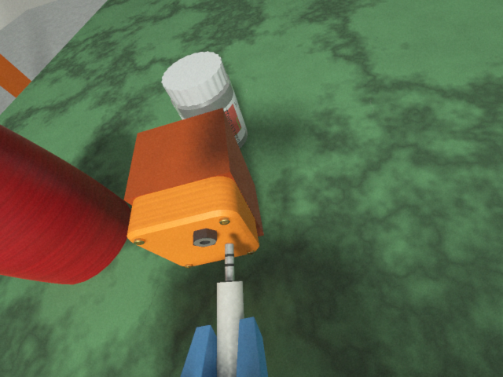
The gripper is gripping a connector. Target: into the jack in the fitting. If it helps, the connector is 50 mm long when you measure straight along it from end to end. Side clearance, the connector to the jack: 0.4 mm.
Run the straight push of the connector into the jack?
No. Tilt the connector's back end 3.7° right and 11.2° towards the camera, pivoting on its leading end. Move the connector 9.4 mm left and 3.2 mm away from the camera. Then guide it straight in.

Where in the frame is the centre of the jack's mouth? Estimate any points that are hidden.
[204, 242]

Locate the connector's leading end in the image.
[229, 243]

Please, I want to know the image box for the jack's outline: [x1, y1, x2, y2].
[199, 240, 210, 244]

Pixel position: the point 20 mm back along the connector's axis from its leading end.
[230, 300]

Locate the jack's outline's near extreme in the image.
[204, 240]

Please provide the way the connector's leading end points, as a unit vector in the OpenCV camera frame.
[-0.06, -0.92, 0.40]

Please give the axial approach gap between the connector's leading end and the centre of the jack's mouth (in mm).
2.5

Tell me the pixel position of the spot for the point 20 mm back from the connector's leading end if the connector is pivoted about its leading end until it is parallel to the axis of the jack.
[234, 299]

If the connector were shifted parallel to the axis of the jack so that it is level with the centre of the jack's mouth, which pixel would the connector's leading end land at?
[228, 237]
